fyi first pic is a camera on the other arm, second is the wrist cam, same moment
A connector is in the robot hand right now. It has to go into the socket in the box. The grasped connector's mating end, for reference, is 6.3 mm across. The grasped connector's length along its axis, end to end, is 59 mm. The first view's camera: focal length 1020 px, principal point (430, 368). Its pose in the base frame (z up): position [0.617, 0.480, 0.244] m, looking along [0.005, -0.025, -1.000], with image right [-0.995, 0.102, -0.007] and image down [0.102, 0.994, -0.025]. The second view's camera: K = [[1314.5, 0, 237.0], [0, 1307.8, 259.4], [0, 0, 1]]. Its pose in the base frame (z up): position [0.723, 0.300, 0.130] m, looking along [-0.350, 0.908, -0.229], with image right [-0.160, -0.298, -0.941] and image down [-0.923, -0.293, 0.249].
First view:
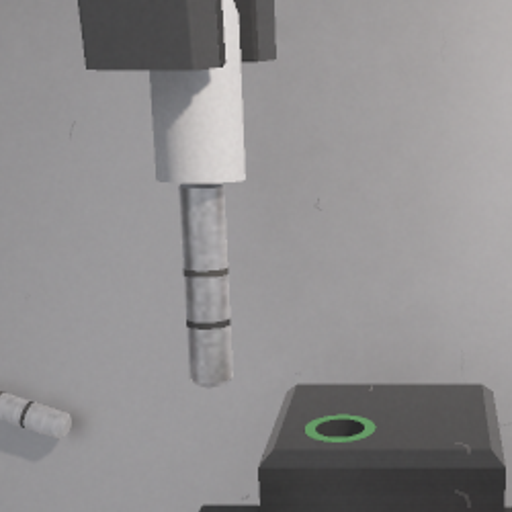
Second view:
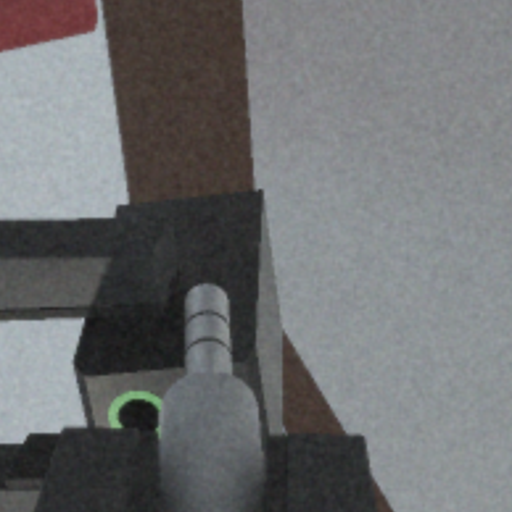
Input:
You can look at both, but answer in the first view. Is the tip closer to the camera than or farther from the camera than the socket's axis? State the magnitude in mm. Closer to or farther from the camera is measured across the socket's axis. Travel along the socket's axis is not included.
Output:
farther, 16.7 mm

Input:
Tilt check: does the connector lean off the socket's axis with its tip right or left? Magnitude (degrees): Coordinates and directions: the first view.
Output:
left, 1 deg

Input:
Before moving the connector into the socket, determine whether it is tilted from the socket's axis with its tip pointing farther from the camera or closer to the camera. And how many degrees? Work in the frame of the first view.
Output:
closer, 4 deg

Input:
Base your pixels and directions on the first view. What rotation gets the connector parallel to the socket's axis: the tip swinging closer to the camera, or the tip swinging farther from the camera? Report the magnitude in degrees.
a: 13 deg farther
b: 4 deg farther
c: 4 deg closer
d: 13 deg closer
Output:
b
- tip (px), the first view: (211, 383)
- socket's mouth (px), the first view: (340, 428)
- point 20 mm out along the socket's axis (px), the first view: (335, 286)
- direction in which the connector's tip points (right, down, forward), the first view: [-0.01, 0.97, 0.26]
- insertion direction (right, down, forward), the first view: [0.00, 0.95, 0.33]
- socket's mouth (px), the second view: (139, 416)
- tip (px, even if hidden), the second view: (206, 300)
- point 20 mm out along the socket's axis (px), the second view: (125, 495)
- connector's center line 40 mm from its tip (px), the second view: (210, 458)
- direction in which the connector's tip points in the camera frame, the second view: [-0.03, -0.45, 0.89]
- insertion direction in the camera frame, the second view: [0.04, -0.45, 0.89]
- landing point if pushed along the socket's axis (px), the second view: (207, 294)
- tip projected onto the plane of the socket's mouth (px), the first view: (212, 393)

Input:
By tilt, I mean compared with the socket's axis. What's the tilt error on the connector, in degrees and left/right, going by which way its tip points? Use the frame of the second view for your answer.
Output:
4° left

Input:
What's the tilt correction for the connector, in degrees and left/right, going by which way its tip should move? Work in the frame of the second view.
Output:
4° right
